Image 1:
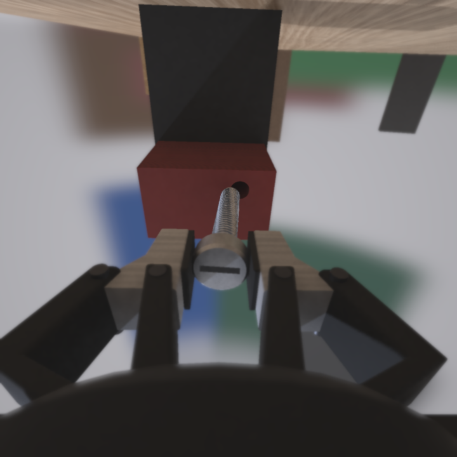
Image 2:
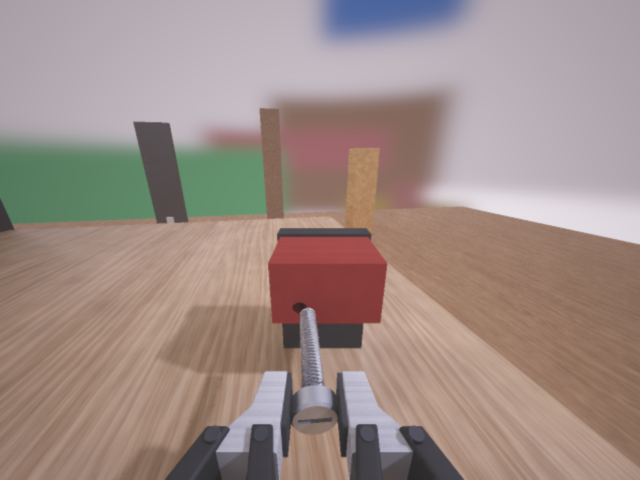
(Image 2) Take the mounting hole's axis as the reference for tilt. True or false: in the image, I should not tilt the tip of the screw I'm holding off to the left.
True

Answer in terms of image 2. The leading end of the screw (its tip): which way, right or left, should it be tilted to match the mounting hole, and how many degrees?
Right, 4°

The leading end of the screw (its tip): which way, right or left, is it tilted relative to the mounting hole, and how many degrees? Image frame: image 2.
Left, 4°

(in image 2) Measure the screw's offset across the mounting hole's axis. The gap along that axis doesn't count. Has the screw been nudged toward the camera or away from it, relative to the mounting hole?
Toward it

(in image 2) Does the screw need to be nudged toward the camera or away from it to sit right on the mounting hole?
Away from it

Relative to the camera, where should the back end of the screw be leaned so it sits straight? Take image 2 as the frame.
Toward the camera

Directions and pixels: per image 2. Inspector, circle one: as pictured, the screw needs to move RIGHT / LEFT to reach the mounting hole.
Left

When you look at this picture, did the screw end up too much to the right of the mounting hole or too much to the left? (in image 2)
right

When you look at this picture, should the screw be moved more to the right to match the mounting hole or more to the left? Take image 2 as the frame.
left
